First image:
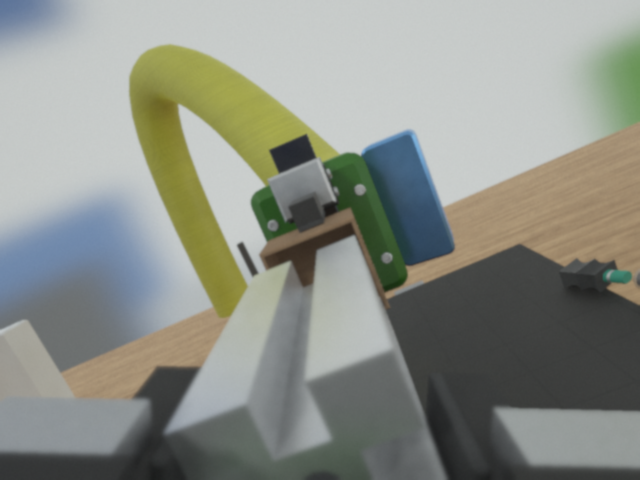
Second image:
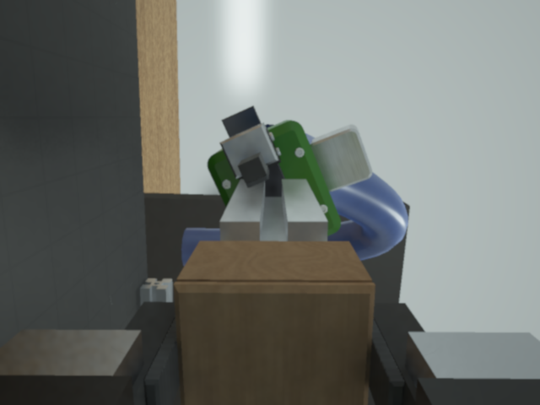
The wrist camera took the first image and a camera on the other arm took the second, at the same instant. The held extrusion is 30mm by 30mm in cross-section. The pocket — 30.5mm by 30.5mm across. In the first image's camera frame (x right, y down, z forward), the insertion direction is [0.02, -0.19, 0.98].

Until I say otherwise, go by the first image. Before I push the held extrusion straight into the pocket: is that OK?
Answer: Yes. It's lined up and straight, so slide it straight in.
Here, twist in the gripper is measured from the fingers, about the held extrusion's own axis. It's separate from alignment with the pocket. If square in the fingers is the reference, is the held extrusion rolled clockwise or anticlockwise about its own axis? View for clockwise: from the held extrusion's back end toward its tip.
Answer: anticlockwise
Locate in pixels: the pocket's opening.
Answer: (325, 282)
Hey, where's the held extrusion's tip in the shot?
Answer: (324, 303)
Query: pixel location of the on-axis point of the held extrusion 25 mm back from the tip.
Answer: (324, 340)
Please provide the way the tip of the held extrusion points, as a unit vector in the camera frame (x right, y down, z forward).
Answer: [0.01, -0.20, 0.98]
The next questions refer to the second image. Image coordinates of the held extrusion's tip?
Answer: (273, 272)
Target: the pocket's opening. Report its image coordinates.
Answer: (274, 308)
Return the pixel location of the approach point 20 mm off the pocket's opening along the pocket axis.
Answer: (274, 273)
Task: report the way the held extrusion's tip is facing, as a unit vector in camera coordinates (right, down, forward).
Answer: [-0.01, 0.22, -0.97]
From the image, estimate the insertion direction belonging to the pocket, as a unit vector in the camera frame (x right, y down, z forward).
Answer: [-0.01, 0.22, -0.98]
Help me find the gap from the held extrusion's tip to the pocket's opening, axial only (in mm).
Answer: 21.1
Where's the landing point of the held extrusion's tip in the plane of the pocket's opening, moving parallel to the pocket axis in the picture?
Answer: (273, 308)
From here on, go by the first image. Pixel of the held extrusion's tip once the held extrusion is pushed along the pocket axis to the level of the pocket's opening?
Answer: (325, 282)
